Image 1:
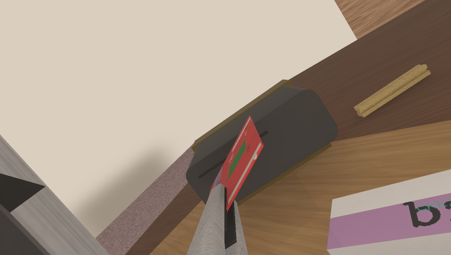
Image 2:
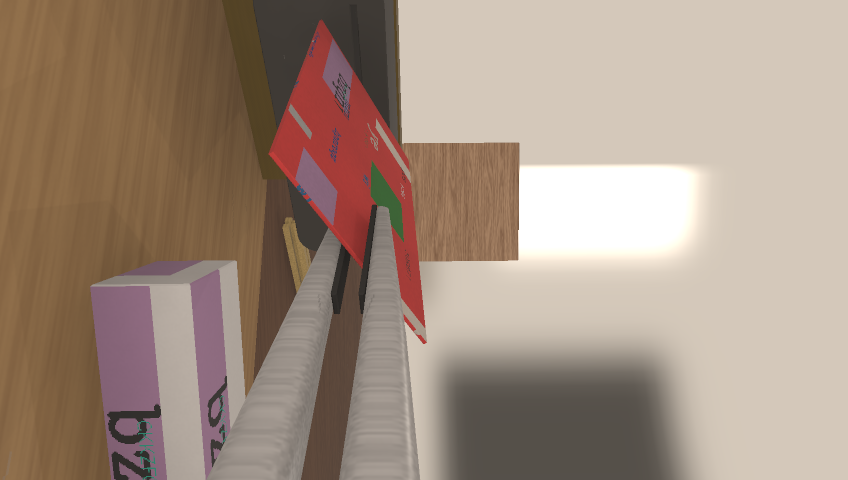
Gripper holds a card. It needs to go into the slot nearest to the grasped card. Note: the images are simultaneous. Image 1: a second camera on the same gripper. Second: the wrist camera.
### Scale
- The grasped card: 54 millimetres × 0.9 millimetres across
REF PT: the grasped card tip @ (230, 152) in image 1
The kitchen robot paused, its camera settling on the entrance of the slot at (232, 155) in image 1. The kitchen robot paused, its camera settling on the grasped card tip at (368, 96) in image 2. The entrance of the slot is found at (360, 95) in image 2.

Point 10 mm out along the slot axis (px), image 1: (232, 160)
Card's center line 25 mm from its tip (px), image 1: (229, 163)
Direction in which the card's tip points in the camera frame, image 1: [0.04, -0.15, 0.99]
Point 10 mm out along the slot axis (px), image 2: (357, 107)
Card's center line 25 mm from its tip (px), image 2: (366, 128)
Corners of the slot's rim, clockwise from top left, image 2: (350, 8), (355, 8), (368, 166), (363, 166)
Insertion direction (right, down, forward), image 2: [-0.01, -0.61, 0.79]
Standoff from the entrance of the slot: 0.08 cm
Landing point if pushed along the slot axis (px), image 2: (368, 95)
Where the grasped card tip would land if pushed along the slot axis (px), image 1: (230, 151)
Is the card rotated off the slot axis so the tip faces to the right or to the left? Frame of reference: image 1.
Right
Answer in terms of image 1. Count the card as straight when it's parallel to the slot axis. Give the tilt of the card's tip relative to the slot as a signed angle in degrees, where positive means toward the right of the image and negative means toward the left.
+2°
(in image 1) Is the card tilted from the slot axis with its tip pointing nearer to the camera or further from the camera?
Further
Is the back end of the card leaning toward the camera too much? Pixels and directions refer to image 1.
Yes
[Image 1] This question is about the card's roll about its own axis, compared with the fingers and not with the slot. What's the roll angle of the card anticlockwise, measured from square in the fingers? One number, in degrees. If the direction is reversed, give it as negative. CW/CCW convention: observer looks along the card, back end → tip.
28
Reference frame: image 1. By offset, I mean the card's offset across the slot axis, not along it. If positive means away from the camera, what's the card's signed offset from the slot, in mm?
-2.3 mm
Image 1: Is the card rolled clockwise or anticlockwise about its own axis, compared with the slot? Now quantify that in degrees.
Anticlockwise, 28°
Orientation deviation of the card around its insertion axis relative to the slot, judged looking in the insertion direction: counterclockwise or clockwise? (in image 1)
counterclockwise
